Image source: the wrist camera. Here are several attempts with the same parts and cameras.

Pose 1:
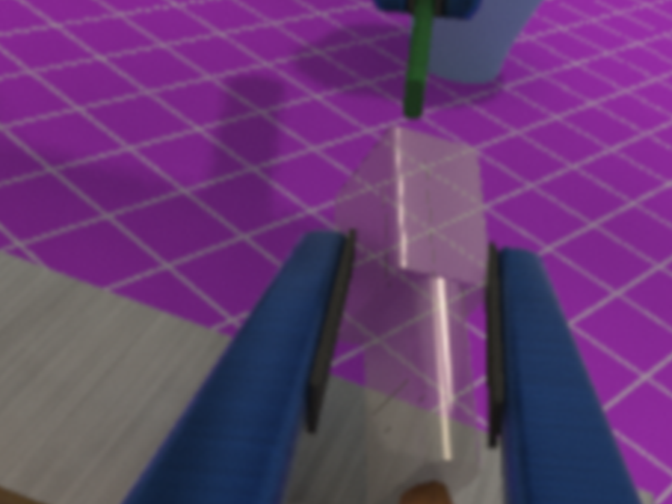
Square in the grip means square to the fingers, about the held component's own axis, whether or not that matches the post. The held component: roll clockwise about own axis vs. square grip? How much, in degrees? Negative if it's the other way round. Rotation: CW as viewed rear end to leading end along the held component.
25
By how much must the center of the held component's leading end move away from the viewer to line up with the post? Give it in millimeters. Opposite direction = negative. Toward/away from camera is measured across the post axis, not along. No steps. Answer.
-1.9
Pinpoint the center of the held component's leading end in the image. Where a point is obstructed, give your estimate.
[404, 173]
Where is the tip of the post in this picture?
[413, 100]
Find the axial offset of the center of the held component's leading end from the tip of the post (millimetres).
10.6 mm

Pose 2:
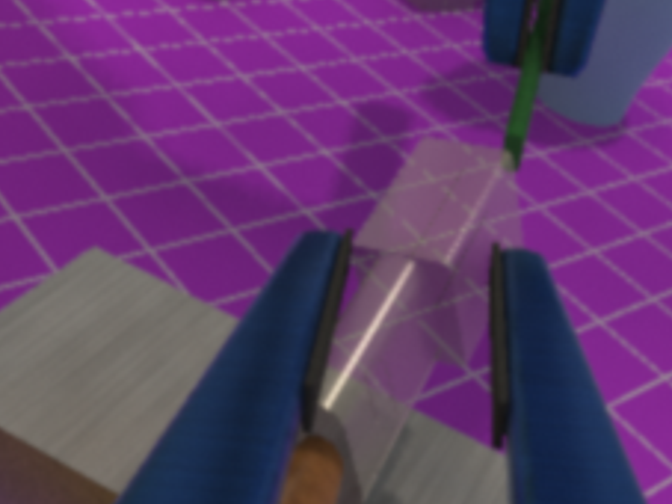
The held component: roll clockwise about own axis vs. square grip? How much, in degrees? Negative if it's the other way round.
-13
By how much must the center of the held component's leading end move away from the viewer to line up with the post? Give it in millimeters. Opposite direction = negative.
4.1
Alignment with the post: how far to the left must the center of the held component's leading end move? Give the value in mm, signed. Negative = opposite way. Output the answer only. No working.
-3.2
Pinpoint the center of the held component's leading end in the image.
[474, 193]
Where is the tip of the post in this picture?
[511, 153]
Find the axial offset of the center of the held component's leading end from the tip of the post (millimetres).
12.2 mm

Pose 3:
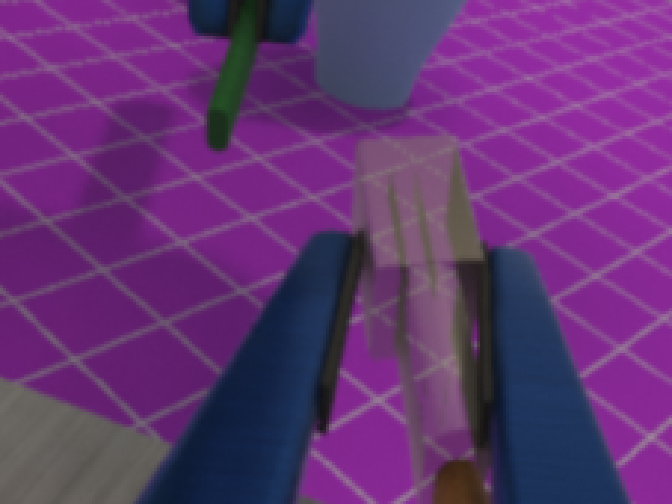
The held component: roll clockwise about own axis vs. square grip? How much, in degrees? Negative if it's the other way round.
0
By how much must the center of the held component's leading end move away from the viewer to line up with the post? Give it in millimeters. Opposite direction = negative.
-0.9
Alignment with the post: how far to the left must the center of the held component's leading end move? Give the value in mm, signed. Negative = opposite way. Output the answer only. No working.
21.8
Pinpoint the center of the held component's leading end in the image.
[402, 183]
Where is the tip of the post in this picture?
[217, 130]
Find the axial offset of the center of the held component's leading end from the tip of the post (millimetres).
1.5 mm

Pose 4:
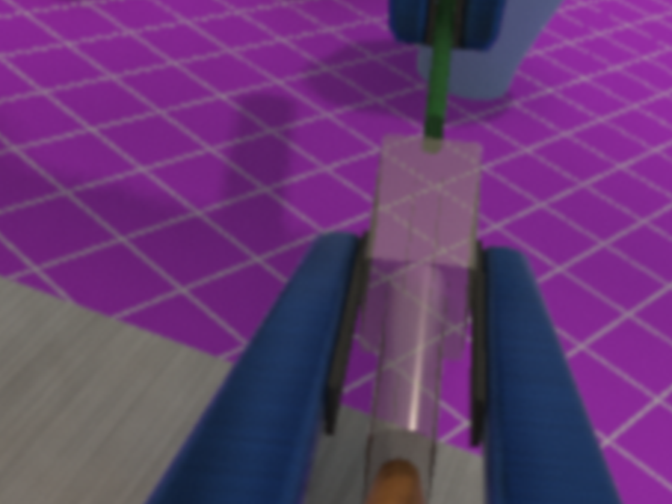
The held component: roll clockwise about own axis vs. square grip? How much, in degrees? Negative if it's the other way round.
0
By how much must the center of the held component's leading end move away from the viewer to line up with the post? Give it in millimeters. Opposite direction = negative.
0.0
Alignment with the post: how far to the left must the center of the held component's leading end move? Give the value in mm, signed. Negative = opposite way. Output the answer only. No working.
0.0
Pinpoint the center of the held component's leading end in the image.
[428, 184]
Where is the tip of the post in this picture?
[433, 134]
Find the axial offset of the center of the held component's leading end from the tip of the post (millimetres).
8.5 mm
